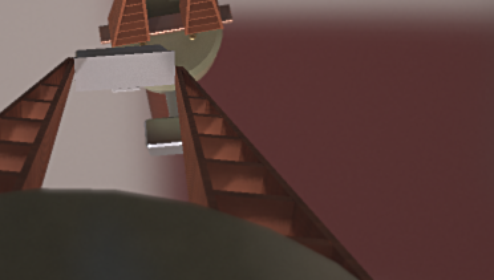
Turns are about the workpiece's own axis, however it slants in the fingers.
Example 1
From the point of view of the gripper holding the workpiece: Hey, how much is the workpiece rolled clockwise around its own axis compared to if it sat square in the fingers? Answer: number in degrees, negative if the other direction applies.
-7.6

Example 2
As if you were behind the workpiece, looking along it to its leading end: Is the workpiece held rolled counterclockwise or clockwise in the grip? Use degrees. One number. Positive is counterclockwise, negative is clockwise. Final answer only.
7.6

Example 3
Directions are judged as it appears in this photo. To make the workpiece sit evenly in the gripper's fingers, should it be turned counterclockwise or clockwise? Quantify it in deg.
7.6° clockwise

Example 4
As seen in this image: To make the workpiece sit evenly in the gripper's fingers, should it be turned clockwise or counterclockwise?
Clockwise
